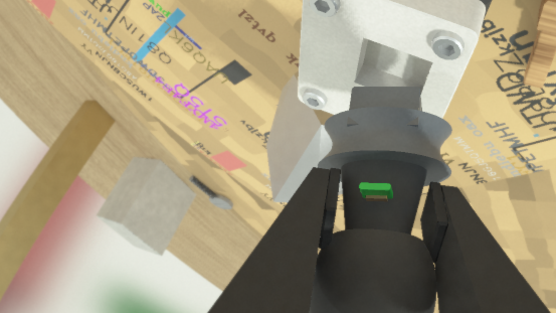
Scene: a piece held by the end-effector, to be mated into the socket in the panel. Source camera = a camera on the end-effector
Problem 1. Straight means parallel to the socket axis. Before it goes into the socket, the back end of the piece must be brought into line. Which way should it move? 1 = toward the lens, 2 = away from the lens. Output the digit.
1
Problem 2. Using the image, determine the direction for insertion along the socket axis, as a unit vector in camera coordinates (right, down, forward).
[0.32, -0.71, 0.63]
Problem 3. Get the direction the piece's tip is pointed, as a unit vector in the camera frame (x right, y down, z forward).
[0.10, -0.80, 0.59]
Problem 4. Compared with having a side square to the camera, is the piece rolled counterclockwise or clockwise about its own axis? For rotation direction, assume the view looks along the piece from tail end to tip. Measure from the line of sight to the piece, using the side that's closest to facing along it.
counterclockwise
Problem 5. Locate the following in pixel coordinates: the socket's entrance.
(391, 73)
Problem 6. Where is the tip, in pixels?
(389, 104)
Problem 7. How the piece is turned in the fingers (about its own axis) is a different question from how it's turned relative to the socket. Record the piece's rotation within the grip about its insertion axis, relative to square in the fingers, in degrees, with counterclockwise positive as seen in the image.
+16°
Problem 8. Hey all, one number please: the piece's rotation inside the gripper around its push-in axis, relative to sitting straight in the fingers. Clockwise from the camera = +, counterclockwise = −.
-16°
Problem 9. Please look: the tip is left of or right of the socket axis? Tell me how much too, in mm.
right, 2 mm
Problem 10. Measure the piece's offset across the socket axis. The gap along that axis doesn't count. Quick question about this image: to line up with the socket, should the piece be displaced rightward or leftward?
It should be displaced leftward.
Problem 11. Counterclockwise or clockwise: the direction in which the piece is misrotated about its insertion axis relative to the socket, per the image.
counterclockwise
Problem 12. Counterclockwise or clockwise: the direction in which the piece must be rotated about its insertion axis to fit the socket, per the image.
clockwise
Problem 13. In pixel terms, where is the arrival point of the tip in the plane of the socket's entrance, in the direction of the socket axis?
(400, 76)
